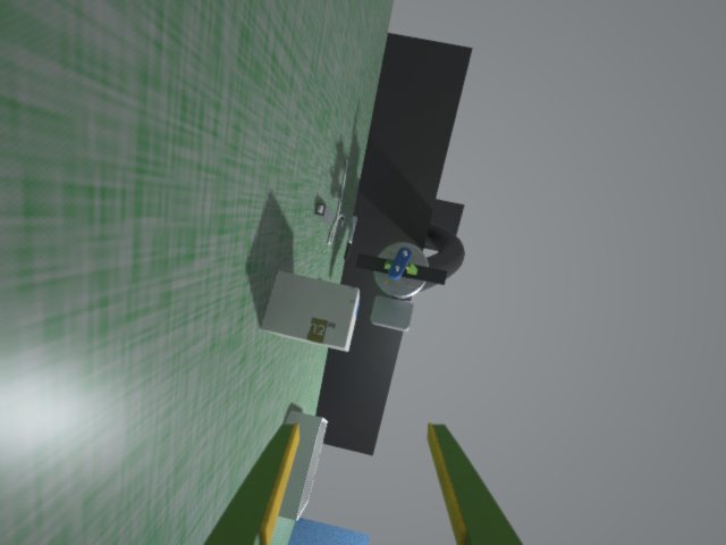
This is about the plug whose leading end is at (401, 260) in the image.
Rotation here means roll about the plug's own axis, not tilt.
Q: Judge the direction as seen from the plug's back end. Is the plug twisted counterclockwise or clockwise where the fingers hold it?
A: Counterclockwise
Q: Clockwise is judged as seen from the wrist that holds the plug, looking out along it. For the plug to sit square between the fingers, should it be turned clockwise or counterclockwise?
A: Clockwise
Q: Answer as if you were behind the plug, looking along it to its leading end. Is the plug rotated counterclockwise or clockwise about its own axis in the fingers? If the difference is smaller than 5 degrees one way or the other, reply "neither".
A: Counterclockwise
